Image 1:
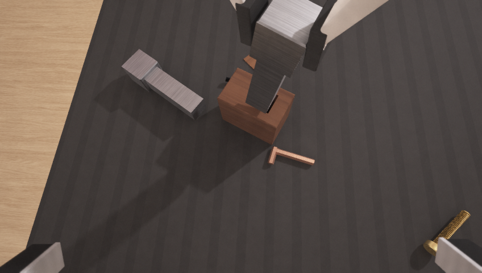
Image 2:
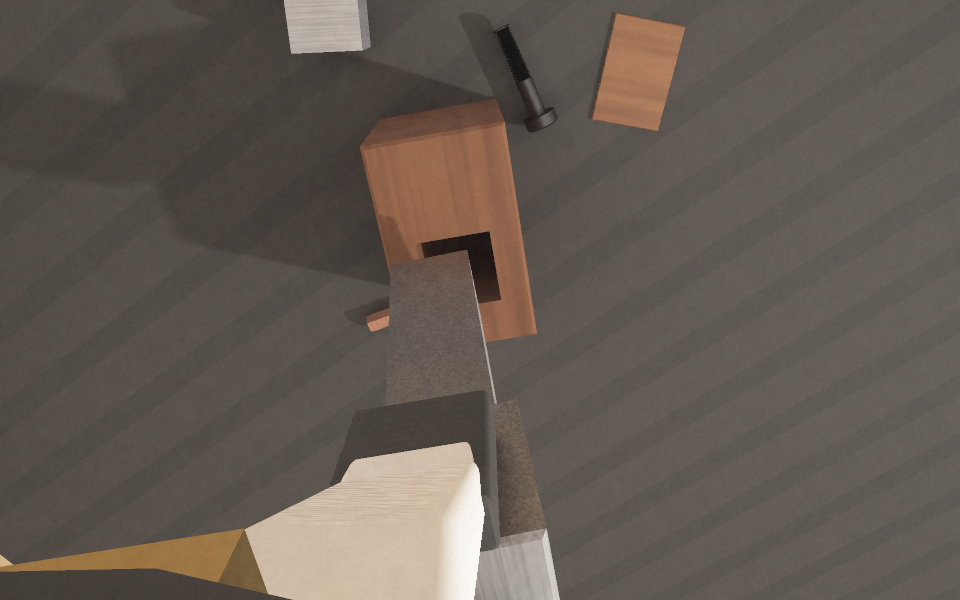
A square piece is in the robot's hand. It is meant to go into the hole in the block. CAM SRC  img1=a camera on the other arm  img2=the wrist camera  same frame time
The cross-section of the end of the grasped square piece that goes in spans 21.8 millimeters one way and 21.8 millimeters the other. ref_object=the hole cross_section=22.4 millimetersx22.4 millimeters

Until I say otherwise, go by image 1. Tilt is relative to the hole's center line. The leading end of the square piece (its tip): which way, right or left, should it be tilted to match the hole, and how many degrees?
Right, 8°
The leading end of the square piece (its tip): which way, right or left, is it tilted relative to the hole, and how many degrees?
Left, 8°
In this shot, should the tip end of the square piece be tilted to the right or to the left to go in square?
It should be tilted to the right.
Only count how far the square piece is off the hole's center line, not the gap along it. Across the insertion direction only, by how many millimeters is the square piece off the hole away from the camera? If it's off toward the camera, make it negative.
-5.9 mm
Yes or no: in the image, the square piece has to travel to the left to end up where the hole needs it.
No
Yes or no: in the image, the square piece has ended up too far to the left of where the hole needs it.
Yes
